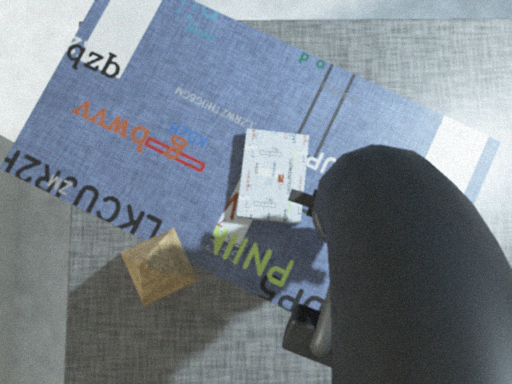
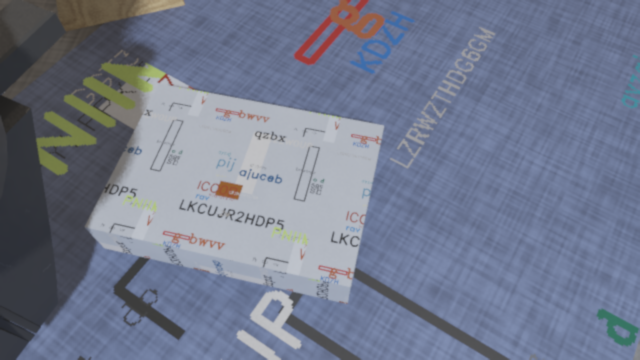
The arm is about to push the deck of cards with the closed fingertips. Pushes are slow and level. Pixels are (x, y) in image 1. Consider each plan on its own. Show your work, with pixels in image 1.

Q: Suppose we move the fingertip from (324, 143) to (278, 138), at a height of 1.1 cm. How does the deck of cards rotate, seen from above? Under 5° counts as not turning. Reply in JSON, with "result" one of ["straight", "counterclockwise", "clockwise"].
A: Center of mass: (273, 176)
Looking along the push, its line passes 3.9 cm right of the center of mass.
Pushing on the right turns it counterclockwise.
Answer: {"result": "counterclockwise"}

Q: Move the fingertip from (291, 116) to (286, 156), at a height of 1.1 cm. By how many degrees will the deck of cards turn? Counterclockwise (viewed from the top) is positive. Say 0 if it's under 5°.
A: Center of mass: (273, 176)
Looking along the push, its line passes 1.1 cm left of the center of mass.
Pushing on the left turns it clockwise.
Answer: -13

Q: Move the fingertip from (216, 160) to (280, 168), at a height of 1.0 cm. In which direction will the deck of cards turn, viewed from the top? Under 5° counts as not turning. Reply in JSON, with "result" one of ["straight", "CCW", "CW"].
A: Center of mass: (273, 176)
Looking along the push, its line passes 0.9 cm left of the center of mass.
Pushing on the left turns it clockwise.
Answer: {"result": "CW"}
